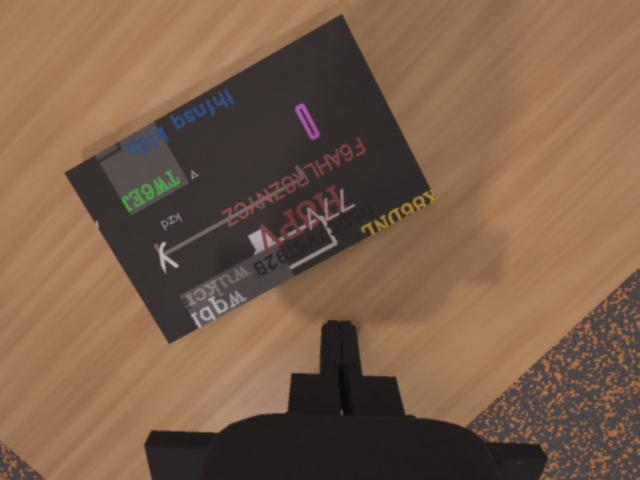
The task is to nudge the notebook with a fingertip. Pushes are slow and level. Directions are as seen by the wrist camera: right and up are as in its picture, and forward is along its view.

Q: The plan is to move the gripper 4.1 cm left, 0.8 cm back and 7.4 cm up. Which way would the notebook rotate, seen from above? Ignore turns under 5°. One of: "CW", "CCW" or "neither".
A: neither
